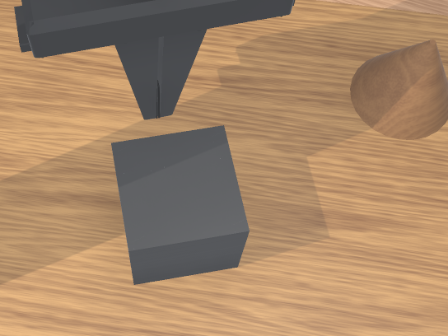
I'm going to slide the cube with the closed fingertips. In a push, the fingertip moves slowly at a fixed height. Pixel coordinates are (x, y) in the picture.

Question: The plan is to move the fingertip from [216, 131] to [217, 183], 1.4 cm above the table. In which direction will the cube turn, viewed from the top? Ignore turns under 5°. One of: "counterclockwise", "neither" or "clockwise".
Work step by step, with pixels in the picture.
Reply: In the picture, it goes mostly down.
The center of mass is at [177, 208]. Projected to the push's height, it's at [176, 218].
The push's line passes right of the center of mass.
Pushing down, right of the center of mass, turns it clockwise.
Answer: clockwise
